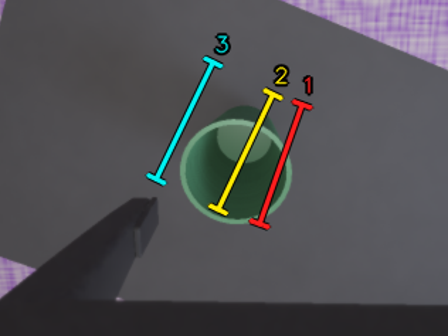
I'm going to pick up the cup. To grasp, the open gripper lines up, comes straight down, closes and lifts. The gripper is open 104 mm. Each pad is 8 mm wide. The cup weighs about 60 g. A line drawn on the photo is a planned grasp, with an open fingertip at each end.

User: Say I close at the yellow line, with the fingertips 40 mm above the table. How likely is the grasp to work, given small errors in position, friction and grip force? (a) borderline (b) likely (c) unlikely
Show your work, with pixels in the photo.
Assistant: Open fingertips: (218, 209) and (273, 94)
Way in: clear.
The fingers overlap it by 44 mm from their tips.
Width at the pads: 72 mm
Once gripped, the pads press on it head-on.
Weight: about 60 g
Center of mass: (241, 151), 4 mm horizontally from the middle of where it's gripped
The pads can hold that.
Answer: b
